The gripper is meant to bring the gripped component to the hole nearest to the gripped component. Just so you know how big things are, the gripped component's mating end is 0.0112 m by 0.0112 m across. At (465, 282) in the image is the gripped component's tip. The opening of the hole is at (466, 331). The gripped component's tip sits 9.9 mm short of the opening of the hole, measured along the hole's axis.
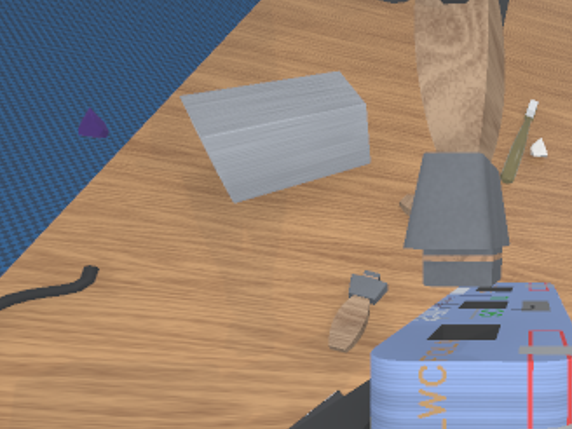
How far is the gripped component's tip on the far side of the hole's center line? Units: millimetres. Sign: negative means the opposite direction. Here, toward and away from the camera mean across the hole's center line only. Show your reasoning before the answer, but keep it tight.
Tip at (465, 282), hole at (466, 331)
Gap along the axis ≈ 9.9 mm
Pushed straight in, it lands at (464, 340)
Its miss has a component of 8.5 px nearer to the camera
Scale that way ≈ 1.38 px/mm
Offset = 8.5 / 1.38 = 6.2 mm
=> -6.2
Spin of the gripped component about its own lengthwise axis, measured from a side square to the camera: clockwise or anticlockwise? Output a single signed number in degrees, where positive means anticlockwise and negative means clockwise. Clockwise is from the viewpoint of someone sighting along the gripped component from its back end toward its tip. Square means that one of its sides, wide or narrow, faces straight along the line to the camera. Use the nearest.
-13
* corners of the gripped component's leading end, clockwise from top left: (424, 286), (443, 279), (500, 279), (490, 287)
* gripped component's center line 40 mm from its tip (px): (465, 49)
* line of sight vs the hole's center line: 77°
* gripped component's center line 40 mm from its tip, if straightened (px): (465, 49)
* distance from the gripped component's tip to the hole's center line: 6.2 mm
